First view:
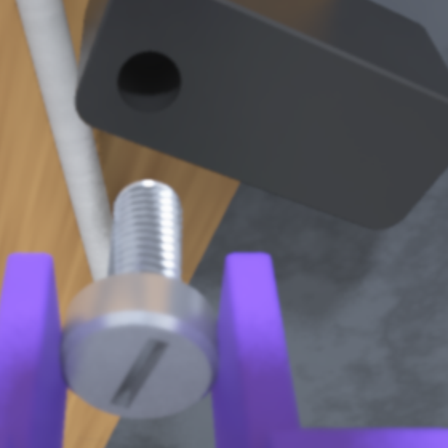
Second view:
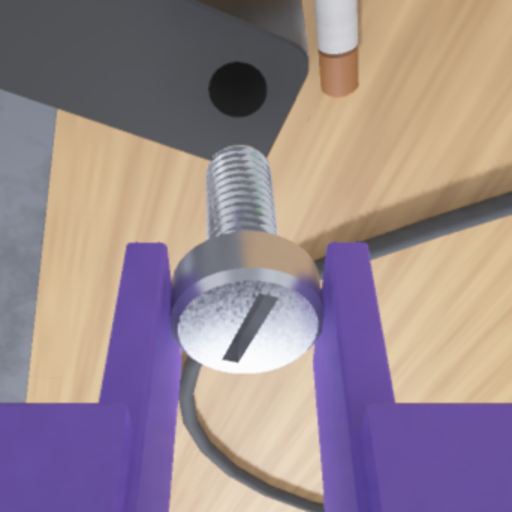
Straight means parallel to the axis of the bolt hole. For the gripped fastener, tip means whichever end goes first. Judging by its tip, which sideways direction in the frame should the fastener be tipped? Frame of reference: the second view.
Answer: Right
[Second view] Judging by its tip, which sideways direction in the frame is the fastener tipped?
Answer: Left
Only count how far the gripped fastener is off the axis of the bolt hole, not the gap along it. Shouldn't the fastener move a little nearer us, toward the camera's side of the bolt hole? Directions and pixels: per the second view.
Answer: No
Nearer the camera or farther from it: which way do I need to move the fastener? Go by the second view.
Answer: Farther from it.
